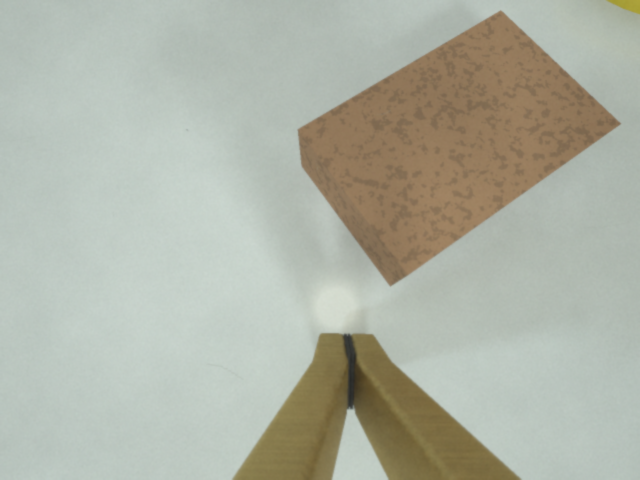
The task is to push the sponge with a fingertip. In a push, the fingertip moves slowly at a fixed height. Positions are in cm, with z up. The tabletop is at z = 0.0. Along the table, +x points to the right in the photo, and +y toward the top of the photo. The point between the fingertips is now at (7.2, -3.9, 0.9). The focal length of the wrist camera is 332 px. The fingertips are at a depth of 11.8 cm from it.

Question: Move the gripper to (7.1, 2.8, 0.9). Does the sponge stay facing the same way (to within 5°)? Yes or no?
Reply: No
